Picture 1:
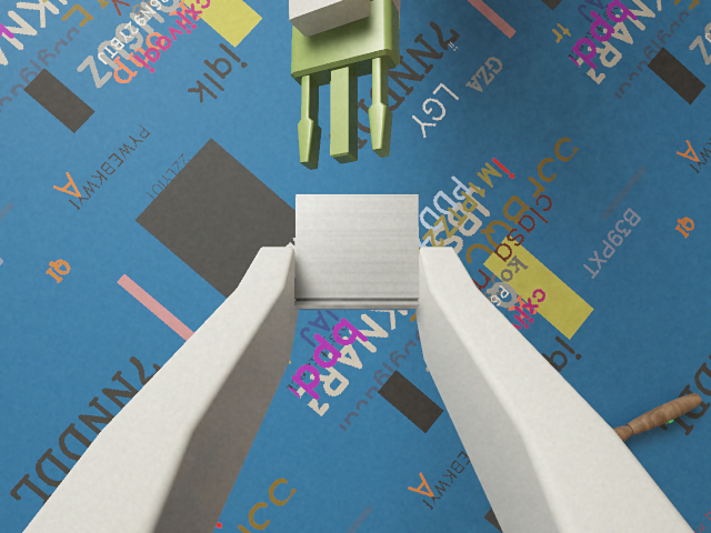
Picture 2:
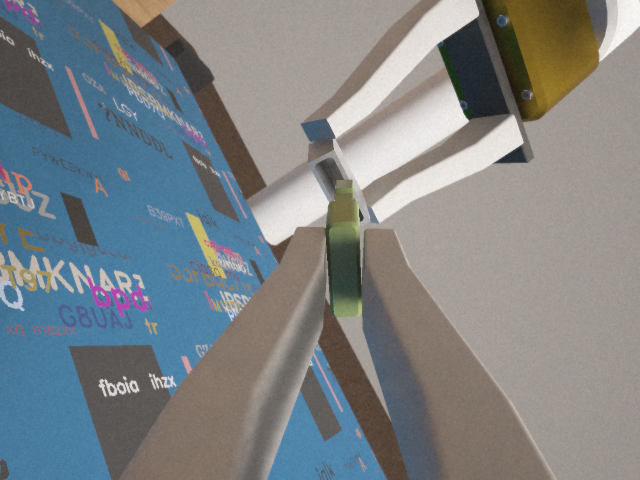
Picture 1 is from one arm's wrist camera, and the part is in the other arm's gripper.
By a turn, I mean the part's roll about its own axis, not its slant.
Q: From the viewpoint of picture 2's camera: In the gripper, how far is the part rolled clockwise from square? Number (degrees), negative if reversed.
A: -4
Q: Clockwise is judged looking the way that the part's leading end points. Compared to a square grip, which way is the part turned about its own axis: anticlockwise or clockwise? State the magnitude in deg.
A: anticlockwise, 4°
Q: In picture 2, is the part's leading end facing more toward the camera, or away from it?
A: away
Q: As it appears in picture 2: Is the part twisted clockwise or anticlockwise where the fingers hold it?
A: anticlockwise
